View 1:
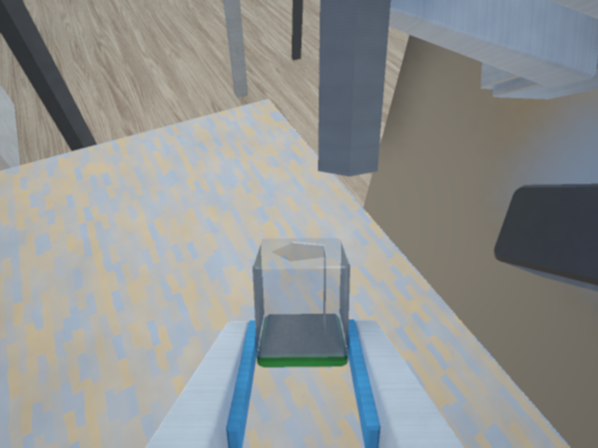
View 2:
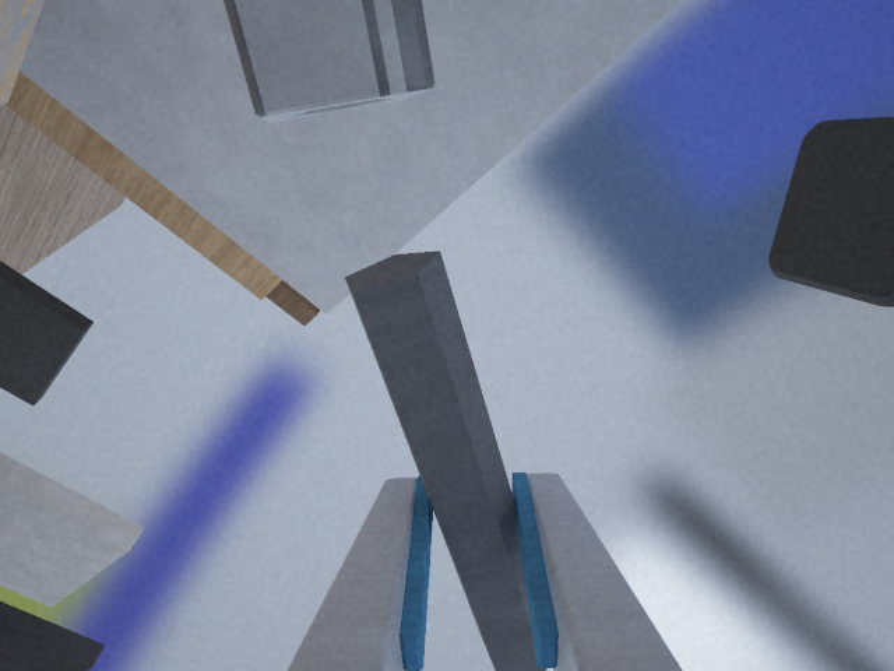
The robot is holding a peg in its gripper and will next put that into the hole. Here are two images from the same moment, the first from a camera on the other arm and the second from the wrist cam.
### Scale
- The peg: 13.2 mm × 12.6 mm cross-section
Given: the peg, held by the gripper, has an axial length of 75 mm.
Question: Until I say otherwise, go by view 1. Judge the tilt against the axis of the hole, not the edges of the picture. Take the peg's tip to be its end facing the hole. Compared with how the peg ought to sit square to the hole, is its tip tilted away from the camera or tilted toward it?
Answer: Away from the camera

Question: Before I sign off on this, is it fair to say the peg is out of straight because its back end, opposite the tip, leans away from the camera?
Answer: No

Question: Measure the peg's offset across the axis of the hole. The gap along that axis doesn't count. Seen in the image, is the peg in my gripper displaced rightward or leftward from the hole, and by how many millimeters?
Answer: Rightward, 10.6 mm

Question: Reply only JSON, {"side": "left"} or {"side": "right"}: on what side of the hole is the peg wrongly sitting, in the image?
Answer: {"side": "right"}

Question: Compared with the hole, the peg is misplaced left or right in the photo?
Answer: Right
